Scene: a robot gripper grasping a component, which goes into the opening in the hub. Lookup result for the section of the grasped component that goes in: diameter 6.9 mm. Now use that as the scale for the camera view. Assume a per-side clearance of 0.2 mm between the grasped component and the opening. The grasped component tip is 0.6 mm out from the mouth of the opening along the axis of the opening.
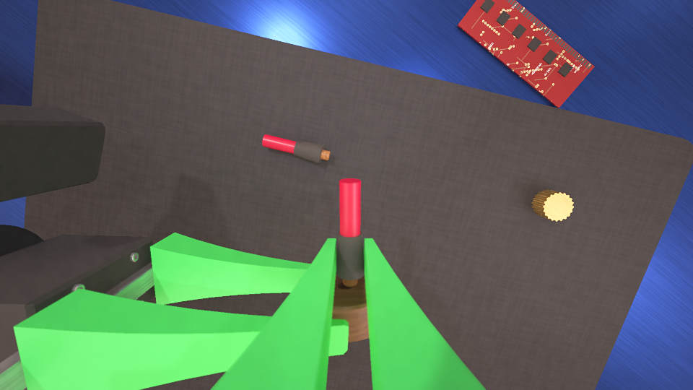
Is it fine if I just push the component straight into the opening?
Not yet. Swing the component's tail end 5° away from the viewer, pivoting on its tip. Shift the component 0.22 cm to the left and 0.12 cm toward the viewer. Then guide it straight in.

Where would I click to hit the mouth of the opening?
[345, 285]

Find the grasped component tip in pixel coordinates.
[350, 282]

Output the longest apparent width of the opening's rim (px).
16 px

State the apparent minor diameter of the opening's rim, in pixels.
8 px

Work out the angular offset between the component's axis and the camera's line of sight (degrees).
57°

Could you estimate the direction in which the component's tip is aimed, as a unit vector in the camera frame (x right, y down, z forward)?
[0.00, 0.96, 0.29]

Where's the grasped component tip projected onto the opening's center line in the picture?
[345, 283]

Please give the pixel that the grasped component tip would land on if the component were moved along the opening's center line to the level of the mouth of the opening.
[350, 283]
